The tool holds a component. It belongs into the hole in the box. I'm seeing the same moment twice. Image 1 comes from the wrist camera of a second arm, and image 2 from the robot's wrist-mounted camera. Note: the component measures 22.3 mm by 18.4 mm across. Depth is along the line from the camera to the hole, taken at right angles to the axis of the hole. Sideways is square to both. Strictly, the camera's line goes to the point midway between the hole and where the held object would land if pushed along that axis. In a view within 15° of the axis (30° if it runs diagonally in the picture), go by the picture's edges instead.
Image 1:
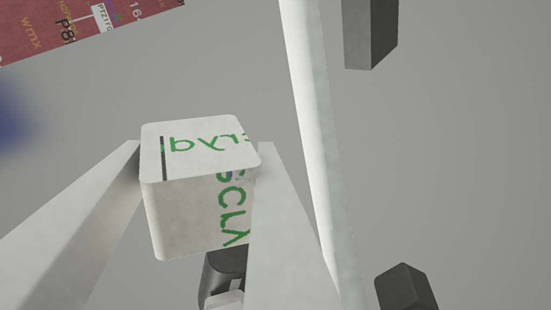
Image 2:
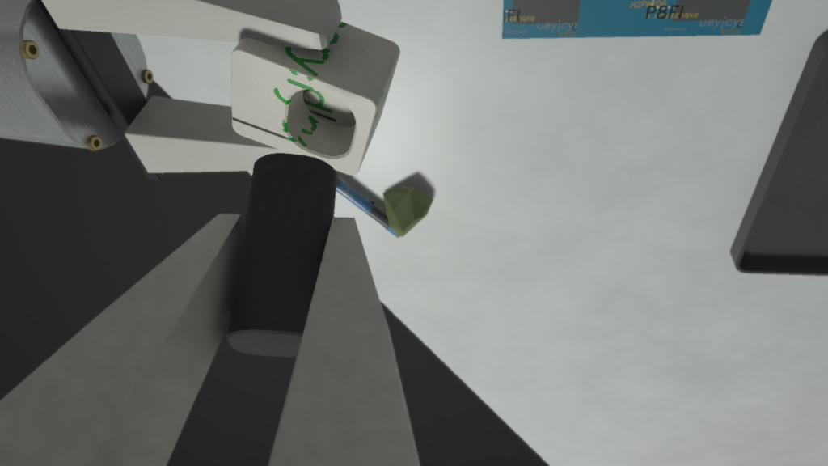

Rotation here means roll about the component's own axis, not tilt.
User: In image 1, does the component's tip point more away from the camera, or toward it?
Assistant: Toward

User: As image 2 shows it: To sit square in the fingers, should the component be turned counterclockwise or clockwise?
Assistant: Counterclockwise

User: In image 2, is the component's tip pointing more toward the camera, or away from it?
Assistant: Away
